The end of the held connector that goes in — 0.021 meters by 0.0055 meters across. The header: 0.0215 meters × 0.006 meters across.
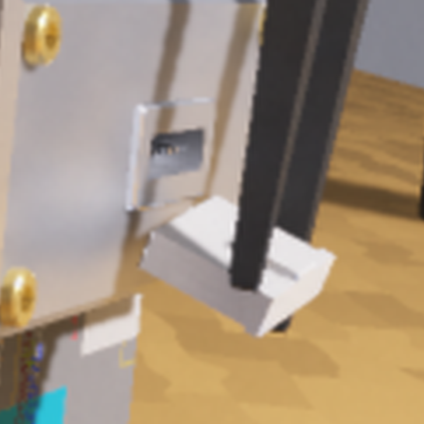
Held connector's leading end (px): [176, 229]
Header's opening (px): [177, 153]
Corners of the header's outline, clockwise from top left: [152, 134], [205, 127], [201, 170], [147, 180]
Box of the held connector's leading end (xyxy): [136, 194, 214, 266]
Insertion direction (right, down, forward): [-0.91, -0.13, 0.39]
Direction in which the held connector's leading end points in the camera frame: [-0.82, -0.46, 0.33]
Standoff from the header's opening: 2.1 mm
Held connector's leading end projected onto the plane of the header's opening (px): [162, 227]
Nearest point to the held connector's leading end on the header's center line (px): [192, 154]
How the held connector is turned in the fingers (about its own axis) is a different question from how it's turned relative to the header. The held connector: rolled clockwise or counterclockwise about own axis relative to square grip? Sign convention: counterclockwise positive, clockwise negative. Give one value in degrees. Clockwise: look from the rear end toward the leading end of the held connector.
32
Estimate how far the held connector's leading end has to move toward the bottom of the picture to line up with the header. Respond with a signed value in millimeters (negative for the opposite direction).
-10.2
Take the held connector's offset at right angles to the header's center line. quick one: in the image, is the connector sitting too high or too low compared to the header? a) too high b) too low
b
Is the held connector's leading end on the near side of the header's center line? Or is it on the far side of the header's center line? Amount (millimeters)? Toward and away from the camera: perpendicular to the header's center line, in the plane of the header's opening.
2.1 mm to the near side
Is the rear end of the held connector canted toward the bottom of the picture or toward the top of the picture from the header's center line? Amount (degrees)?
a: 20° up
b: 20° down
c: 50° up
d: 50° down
b
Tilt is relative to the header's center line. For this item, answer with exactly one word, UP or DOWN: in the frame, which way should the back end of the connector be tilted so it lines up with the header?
UP
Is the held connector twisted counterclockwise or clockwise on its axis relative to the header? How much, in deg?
9° counterclockwise
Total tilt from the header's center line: 20°
